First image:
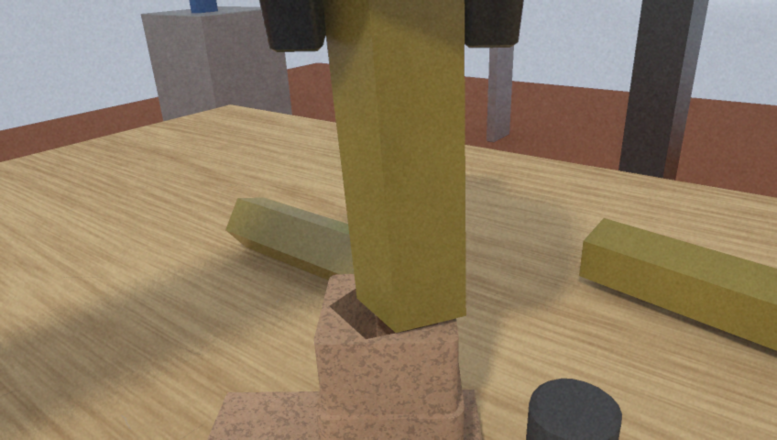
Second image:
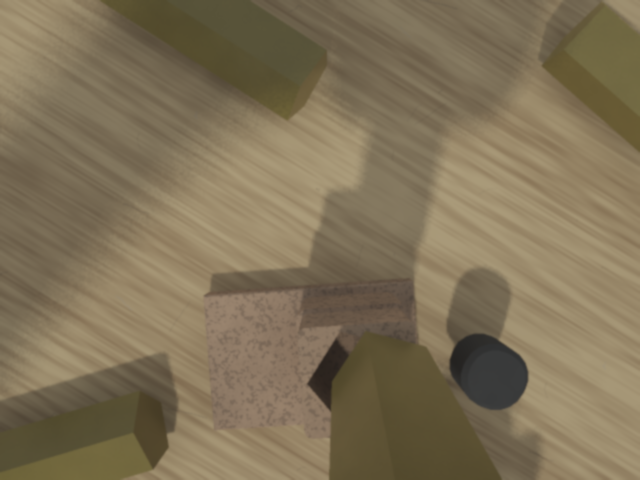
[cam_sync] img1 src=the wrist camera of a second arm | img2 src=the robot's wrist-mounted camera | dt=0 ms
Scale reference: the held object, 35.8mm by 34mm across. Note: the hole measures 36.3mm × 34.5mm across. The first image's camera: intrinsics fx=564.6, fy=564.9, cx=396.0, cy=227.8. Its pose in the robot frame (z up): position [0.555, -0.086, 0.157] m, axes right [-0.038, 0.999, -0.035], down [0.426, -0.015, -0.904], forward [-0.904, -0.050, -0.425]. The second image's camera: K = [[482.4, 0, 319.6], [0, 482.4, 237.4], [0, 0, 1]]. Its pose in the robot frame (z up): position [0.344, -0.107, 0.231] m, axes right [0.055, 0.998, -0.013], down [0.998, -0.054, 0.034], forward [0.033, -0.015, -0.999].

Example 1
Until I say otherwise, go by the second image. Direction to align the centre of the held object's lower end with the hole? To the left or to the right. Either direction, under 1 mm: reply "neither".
Left
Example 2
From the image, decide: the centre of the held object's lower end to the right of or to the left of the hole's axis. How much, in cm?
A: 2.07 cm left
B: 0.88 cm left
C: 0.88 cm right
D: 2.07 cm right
C
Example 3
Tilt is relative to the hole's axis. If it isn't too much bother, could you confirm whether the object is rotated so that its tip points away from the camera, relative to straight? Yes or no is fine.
No
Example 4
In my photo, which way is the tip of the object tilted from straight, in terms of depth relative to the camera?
Toward the camera
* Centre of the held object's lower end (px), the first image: (415, 296)
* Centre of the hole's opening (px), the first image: (388, 304)
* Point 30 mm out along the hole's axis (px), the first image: (383, 219)
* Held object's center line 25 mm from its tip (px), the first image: (411, 227)
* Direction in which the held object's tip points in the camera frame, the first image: [0.06, 0.88, 0.48]
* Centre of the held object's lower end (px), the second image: (384, 379)
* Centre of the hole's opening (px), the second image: (359, 380)
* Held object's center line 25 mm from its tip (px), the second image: (392, 410)
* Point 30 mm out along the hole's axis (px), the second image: (366, 413)
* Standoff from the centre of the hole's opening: 0.26 cm
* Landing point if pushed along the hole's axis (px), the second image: (383, 376)
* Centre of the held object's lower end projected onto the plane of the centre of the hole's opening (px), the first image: (415, 303)
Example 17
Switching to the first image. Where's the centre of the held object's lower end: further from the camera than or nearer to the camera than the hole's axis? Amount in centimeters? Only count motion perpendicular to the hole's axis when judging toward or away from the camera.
0.04 cm further
